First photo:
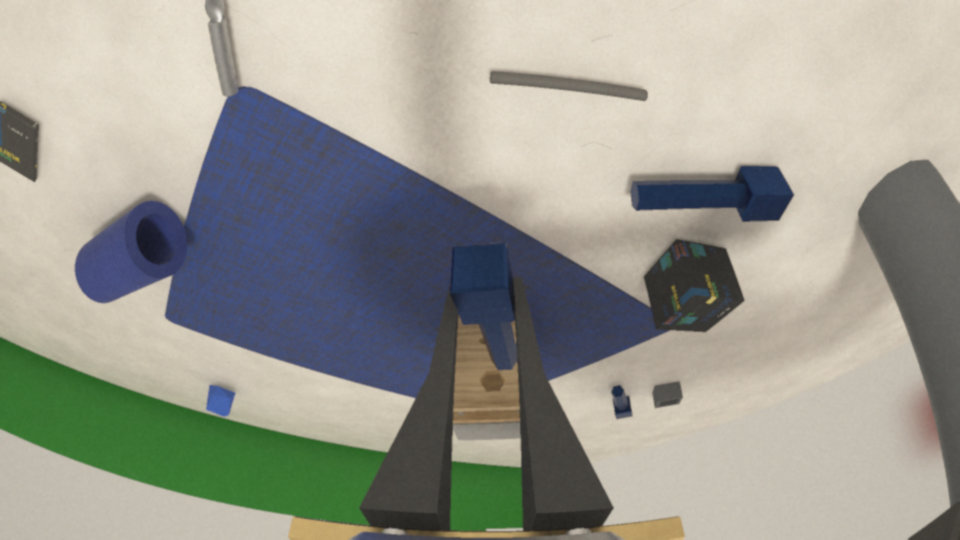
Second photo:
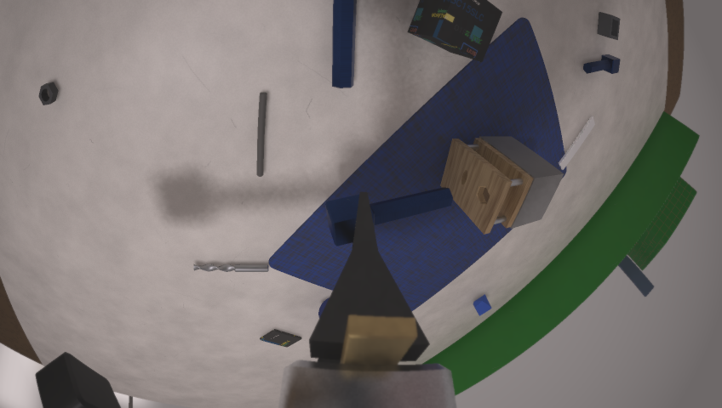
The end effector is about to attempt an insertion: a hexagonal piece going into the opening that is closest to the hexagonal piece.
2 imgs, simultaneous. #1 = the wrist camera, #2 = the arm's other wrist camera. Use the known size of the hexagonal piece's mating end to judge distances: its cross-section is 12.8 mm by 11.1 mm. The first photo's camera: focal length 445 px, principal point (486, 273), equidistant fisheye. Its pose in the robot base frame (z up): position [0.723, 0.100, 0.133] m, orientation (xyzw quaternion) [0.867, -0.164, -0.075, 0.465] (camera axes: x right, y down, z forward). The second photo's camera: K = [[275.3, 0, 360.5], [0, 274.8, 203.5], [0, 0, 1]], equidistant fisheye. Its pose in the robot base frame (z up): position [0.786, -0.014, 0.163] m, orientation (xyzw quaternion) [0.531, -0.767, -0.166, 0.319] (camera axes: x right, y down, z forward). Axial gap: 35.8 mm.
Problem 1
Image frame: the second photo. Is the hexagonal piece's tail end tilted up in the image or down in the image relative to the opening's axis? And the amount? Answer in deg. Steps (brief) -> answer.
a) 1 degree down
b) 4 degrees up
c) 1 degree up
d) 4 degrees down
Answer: Tip at (447, 196)
50 mm back along its center line: (372, 214)
If it were straight, that would be at (373, 207)
The difference has a component of 6.4 px down in the image
At about 1.78 px/mm, that's 6.4 / 1.78 = 3.6 mm
Its tail end leans asin(3.6 / 50) = 4° that way, so its tip points up in the image
So: d
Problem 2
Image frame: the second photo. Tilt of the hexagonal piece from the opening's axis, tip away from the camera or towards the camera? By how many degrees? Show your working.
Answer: Tip at (447, 196)
50 mm back along its center line: (372, 214)
If it were straight, that would be at (373, 207)
The difference has a component of 2.2 px away from the camera
At about 0.58 px/mm, that's 2.2 / 0.58 = 3.8 mm
Its tail end leans asin(3.8 / 50) = 4° that way, so its tip points towards the camera
So: towards, 4 degrees
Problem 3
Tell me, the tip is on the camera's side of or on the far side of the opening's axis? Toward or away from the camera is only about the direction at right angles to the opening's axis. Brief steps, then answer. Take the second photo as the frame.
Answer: The second photo: tip at (447, 196), opening at (482, 195)
The first photo: tip at (504, 358), opening at (492, 380)
Let g be the gap along the axis, d the offset away from the second photo's camera, and s the offset downward in the second photo
s ≈ -3.1 mm
In the second photo it looks 22.2 mm out along the axis: 0.74 g + 0.67 d + 0.01 s = 22.2
In the first photo it looks 6.4 mm across the axis (right is positive): -0.62 d - 0.79 s = 6.4
Solving: g = 35.8 mm, d = -6.4 mm
So: camera's side
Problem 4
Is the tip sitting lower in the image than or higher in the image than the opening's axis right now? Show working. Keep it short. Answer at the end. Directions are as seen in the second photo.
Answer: Tip at (447, 196), opening at (482, 195)
Gap along the axis ≈ 35.8 mm
Pushed straight in, it lands at (488, 189)
Its miss has a component of 4.4 px up in the image
Scale that way ≈ 1.42 px/mm
Offset = 4.4 / 1.42 = 3.1 mm
So: higher
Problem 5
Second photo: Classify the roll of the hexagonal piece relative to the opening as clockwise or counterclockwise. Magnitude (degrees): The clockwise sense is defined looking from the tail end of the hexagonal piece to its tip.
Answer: clockwise, 1 degree
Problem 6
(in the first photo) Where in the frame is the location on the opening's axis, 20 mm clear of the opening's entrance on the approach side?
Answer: (491, 366)
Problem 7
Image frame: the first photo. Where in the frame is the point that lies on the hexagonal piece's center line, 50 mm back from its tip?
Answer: (489, 304)
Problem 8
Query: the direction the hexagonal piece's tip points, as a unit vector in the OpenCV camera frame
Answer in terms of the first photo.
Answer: [0.15, 0.56, 0.82]
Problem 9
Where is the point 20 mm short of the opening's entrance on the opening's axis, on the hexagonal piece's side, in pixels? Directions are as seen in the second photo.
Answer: (461, 198)
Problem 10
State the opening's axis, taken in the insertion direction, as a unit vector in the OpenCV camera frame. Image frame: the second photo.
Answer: [0.95, -0.14, 0.29]
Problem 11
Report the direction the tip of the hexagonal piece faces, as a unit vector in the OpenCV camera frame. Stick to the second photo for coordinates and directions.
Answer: [0.95, -0.21, 0.22]
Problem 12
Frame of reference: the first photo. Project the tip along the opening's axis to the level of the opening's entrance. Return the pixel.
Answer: (505, 384)
